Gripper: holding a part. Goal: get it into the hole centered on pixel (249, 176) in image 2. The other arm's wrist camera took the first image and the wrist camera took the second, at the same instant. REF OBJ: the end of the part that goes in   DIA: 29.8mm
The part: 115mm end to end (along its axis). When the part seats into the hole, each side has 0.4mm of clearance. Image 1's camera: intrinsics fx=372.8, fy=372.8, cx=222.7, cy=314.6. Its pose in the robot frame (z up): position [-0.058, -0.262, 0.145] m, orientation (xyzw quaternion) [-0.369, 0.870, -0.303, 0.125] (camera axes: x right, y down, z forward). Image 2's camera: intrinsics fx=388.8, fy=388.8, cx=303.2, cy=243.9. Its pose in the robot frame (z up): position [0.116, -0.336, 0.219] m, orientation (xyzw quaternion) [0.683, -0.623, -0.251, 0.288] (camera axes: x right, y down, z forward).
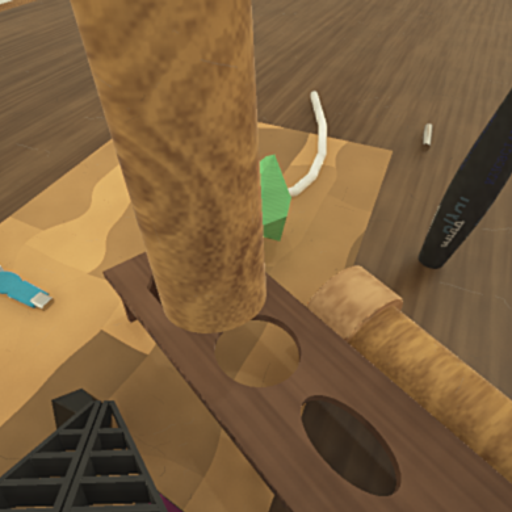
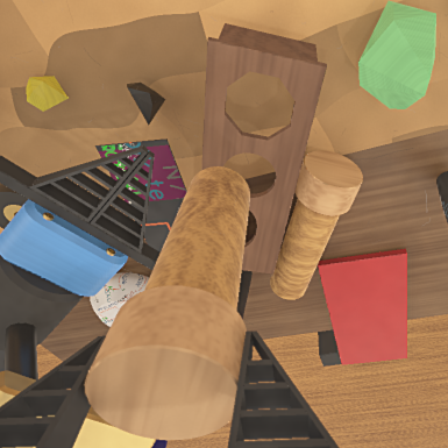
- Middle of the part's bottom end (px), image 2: [220, 194]
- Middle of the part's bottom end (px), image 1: [214, 296]
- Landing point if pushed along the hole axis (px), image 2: [227, 161]
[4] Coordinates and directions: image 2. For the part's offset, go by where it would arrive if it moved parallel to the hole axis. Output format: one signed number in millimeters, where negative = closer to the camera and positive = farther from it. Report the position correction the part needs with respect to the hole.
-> 7.0
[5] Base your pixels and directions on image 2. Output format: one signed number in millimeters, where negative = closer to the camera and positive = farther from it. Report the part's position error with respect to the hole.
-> -7.0
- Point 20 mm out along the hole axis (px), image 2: [246, 198]
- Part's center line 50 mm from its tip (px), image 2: [204, 252]
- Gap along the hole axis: 29.9 mm
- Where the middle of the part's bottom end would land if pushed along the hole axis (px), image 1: [215, 352]
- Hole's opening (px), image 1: [257, 348]
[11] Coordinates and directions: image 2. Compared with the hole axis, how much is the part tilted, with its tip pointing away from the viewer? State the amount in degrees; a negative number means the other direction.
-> 12
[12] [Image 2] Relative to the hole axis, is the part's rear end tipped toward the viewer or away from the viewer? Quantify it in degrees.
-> Toward, 12 degrees
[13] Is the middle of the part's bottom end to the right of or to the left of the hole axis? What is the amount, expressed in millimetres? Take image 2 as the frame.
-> Left, 13.3 mm
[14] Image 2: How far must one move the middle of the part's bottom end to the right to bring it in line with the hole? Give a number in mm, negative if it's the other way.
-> 13.3
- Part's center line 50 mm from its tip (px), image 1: [180, 102]
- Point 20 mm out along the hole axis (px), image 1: [262, 312]
